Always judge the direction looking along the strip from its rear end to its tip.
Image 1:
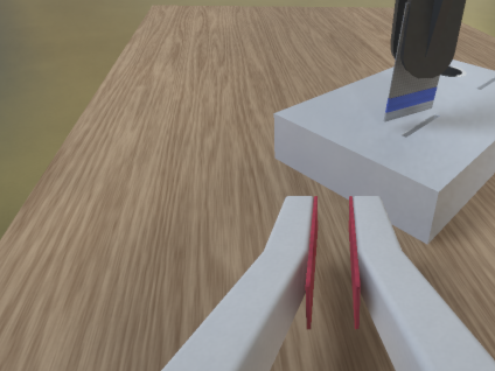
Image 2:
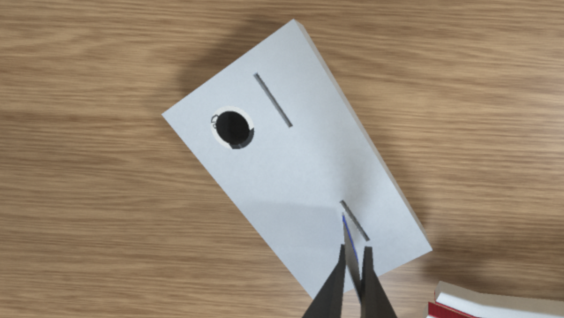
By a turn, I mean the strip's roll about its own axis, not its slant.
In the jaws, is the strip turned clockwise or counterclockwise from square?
Counterclockwise
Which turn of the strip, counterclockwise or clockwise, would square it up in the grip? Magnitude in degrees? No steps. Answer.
Clockwise, 21°
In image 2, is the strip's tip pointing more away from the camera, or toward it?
Away
